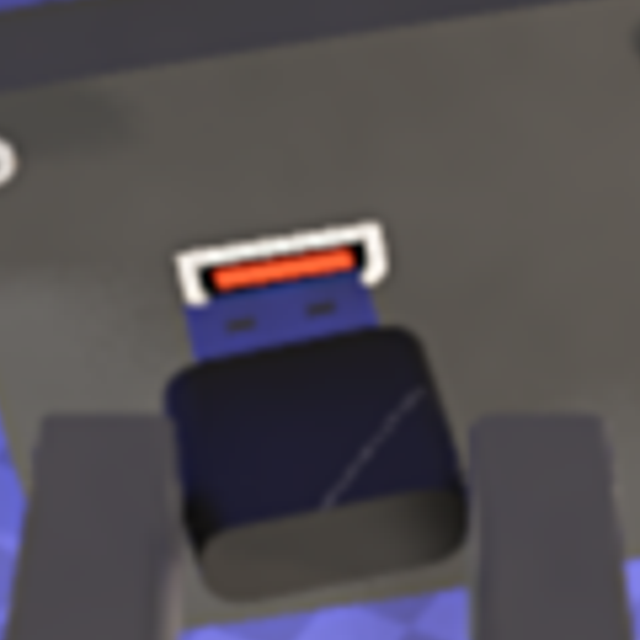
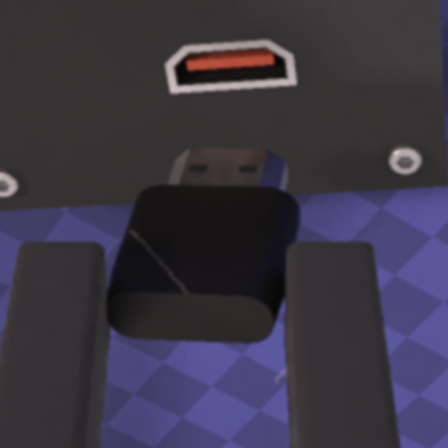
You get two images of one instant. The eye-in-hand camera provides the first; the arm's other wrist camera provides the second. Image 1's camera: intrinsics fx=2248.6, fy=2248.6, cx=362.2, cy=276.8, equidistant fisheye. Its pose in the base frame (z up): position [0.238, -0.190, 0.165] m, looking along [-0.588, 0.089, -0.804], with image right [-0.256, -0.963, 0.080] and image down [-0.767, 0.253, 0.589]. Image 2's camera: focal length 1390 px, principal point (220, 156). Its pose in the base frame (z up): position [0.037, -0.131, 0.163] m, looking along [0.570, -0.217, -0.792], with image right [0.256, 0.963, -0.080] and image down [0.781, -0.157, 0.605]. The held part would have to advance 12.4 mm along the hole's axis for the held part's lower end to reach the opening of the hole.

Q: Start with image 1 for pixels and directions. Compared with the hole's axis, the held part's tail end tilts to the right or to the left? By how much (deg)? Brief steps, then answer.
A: Tip at (276, 307)
20 mm back along its center line: (317, 473)
If it were straight, that would be at (290, 478)
The difference has a component of 26.8 px to the right
At about 14.2 px/mm, that's 26.8 / 14.2 = 1.9 mm
Its tail end leans asin(1.9 / 20) = 5° that way, so its tip points to the left
Final answer: 5° right
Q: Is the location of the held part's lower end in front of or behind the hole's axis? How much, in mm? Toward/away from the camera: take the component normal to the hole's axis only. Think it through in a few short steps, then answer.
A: Image 1: tip at (276, 307), hole at (284, 274)
Image 2: tip at (231, 162), hole at (229, 66)
Let g be the gap along the axis, d the offset away from image 1's camera, and s the offset to the right in image 1
s ≈ -0.8 mm
In image 1 it looks 2.5 mm out along the axis: 0.59 g + 0.81 d = 2.5
In image 2 it looks 11.8 mm out along the axis: 0.56 g - 0.82 d + 0.13 s = 11.8
Solving: g = 12.5 mm, d = -6.0 mm
Final answer: 6.0 mm in front
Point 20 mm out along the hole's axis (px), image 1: (298, 428)
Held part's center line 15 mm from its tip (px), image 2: (209, 240)
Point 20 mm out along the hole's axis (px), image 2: (216, 160)
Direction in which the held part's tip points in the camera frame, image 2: [0.17, -0.61, 0.78]
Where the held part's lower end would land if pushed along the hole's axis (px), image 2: (238, 104)
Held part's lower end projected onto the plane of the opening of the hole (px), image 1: (269, 216)
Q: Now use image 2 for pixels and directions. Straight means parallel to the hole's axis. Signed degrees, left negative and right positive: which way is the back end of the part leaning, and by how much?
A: -5°
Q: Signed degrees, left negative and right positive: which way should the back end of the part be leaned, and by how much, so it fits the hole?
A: +5°
